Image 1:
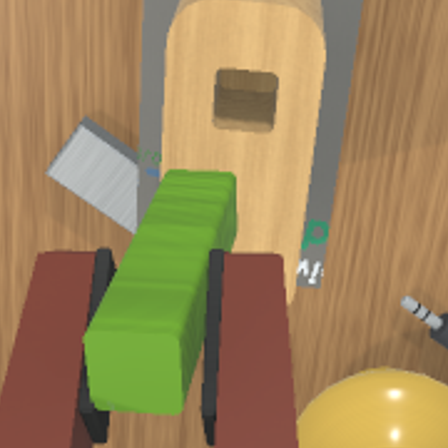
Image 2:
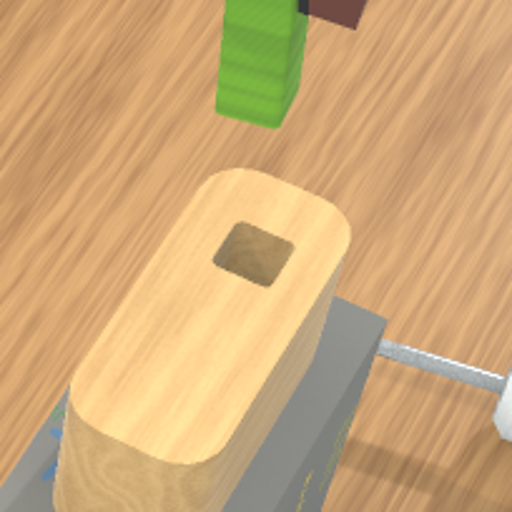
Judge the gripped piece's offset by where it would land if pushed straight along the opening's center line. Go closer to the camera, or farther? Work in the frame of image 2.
Farther.
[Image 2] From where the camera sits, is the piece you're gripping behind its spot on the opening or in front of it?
In front
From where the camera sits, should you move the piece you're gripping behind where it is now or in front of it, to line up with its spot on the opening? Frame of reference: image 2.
Behind
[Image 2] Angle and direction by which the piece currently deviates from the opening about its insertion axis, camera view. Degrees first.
5.7° counterclockwise
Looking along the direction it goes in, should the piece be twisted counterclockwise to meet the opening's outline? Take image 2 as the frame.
No.
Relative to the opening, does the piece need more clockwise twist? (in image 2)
Yes.
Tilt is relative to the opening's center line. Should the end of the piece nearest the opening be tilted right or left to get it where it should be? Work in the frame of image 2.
left
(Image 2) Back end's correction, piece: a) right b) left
a
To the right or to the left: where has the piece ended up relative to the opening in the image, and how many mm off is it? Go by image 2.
To the left, 5.1 mm
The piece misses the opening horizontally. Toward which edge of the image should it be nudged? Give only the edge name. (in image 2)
right
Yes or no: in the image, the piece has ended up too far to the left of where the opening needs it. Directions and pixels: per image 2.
Yes
